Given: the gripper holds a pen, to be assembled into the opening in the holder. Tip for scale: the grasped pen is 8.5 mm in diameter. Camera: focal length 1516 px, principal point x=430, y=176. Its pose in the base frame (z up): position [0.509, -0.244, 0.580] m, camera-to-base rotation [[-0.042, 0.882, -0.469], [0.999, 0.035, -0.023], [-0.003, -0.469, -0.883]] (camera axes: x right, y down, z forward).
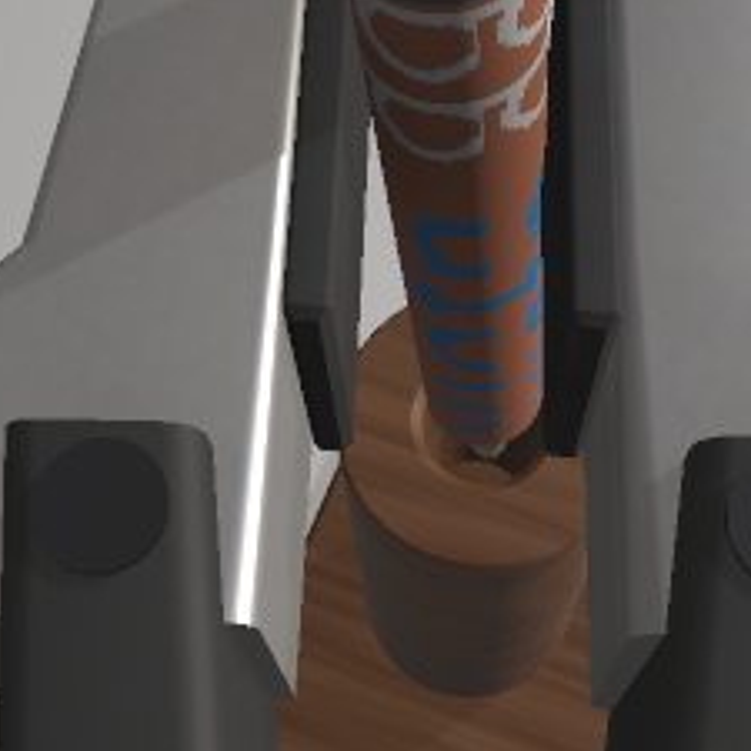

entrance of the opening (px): x=483, y=420
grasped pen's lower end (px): x=489, y=457
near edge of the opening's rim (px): x=477, y=480
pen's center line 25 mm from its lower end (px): x=480, y=348
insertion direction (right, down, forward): [0.00, 0.47, 0.88]
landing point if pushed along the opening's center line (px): x=485, y=500
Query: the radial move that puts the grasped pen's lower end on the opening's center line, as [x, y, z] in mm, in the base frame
[-7.5, -0.4, 0.0]
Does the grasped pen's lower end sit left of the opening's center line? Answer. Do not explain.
no
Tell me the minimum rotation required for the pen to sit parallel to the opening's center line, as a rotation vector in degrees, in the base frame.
[-3, -1, 0]
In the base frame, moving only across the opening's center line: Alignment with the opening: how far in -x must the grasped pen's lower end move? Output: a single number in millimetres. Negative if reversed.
+7.5
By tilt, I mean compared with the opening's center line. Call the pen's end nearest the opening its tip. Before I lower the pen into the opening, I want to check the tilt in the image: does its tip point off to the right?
Yes
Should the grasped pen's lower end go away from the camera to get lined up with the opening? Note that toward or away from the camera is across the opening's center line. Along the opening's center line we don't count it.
yes
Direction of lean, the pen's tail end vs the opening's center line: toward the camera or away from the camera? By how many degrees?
1 degree toward
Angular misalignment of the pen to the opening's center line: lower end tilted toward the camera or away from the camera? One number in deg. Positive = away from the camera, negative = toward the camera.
+1
